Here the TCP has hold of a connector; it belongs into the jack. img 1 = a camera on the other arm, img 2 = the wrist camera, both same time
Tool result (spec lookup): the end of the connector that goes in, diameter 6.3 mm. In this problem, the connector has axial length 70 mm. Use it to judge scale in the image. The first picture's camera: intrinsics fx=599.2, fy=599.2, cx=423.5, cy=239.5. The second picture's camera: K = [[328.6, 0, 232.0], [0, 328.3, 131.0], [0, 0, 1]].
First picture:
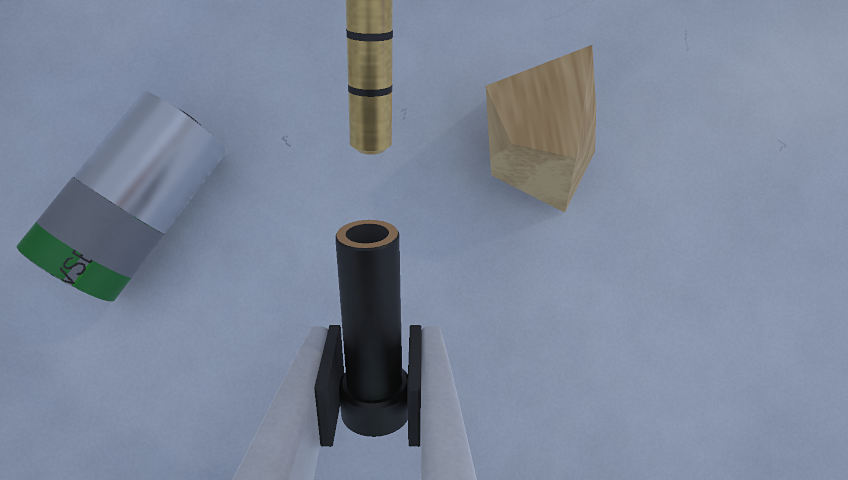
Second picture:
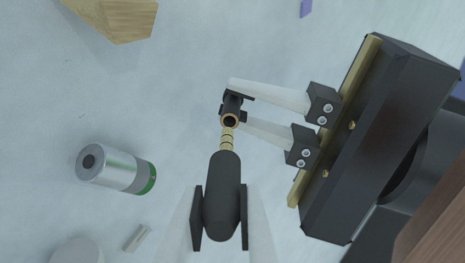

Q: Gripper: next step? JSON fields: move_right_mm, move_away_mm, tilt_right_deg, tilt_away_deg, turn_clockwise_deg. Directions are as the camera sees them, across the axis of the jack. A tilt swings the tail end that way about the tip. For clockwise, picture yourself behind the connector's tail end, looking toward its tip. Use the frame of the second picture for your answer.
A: {"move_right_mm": 0.2, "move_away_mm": 1.2, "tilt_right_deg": -2, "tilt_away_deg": 2, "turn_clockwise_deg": 0}
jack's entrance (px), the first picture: (367, 233)
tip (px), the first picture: (370, 149)
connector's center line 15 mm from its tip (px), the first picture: (369, 47)
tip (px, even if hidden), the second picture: (227, 131)
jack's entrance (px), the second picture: (229, 121)
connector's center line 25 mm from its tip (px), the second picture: (225, 157)
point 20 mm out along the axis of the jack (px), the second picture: (226, 139)
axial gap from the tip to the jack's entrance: 14.2 mm
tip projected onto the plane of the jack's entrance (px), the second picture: (229, 119)
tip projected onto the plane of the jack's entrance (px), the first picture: (374, 232)
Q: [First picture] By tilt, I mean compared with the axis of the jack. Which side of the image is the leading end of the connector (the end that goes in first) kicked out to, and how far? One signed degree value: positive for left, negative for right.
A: 2°
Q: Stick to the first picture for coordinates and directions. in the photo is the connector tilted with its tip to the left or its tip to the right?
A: left
